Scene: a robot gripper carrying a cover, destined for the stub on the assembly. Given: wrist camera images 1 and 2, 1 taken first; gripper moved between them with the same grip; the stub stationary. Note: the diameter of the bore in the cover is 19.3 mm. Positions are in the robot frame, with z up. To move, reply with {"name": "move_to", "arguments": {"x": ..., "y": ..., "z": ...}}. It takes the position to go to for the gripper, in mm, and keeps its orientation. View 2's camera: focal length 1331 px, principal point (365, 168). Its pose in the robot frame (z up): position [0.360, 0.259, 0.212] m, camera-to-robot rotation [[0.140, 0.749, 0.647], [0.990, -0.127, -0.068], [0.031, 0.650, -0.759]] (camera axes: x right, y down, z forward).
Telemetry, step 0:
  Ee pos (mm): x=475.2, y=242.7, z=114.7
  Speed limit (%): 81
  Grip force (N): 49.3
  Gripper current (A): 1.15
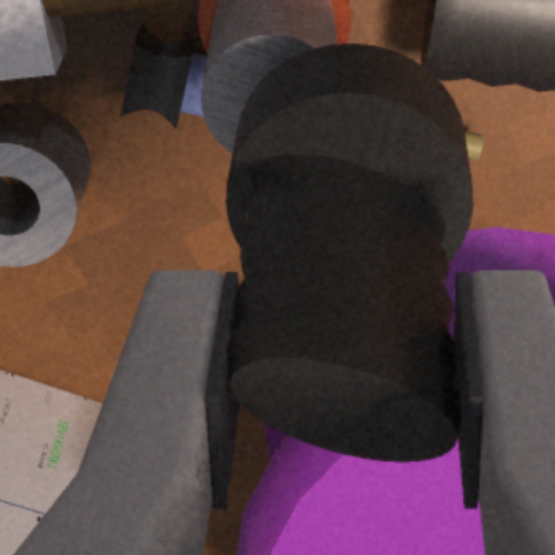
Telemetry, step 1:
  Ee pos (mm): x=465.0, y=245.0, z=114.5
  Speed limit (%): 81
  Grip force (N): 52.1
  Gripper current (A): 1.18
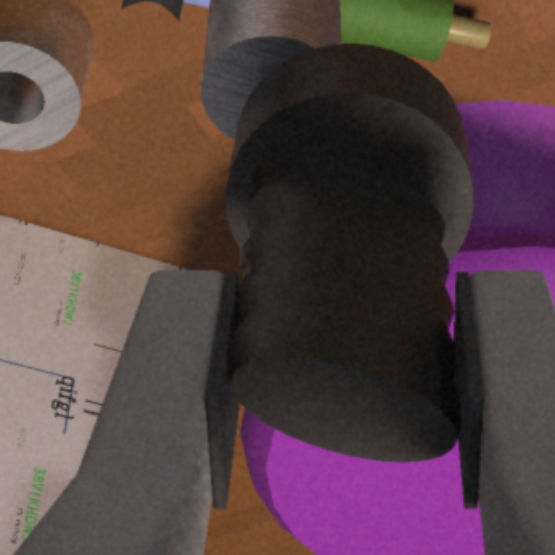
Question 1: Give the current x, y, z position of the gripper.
x=465.0, y=245.0, z=114.5

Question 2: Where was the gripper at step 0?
x=475.2, y=242.7, z=114.7

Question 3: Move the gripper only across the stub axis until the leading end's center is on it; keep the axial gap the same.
{"name": "move_to", "arguments": {"x": 459.1, "y": 235.5, "z": 114.5}}

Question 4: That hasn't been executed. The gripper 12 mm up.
{"name": "move_to", "arguments": {"x": 465.0, "y": 245.0, "z": 126.5}}
